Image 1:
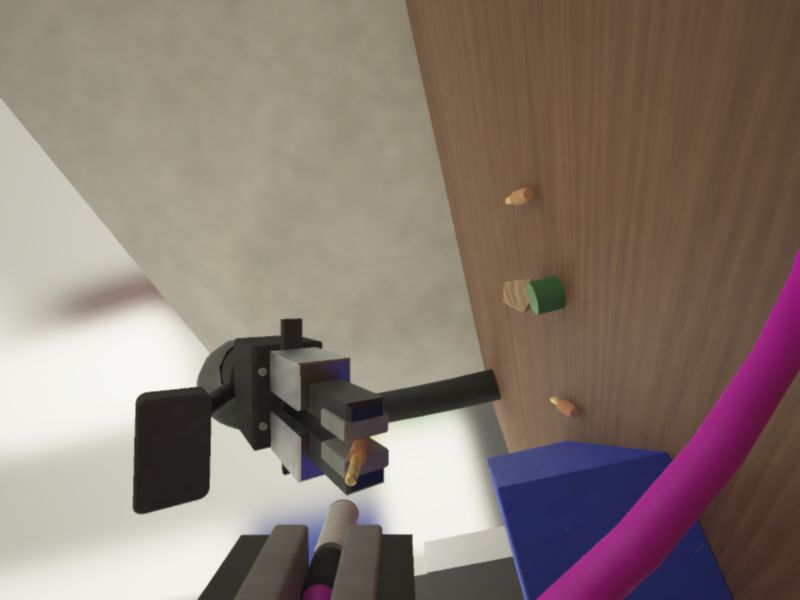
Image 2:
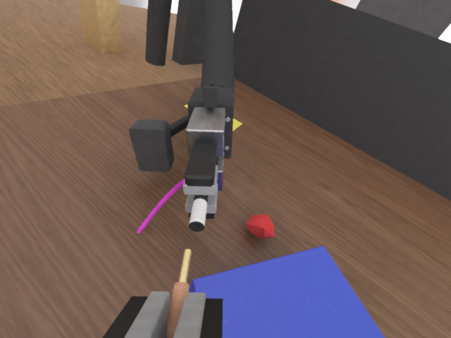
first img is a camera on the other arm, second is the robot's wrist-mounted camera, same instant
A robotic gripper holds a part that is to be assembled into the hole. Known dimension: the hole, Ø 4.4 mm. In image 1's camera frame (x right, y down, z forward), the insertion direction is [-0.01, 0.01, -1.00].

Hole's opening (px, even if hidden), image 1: [343, 514]
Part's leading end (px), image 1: [350, 480]
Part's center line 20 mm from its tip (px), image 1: [357, 455]
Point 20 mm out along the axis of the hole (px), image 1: [352, 481]
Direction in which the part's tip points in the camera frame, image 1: [-0.01, 0.01, -1.00]
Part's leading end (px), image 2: [188, 250]
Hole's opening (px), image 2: [196, 226]
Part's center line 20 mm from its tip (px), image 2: [181, 290]
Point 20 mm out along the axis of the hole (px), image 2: [191, 258]
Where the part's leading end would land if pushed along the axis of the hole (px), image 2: [192, 226]
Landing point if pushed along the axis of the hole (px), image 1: [343, 506]

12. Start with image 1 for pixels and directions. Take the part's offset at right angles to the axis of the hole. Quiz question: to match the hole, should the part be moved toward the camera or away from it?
Away from it
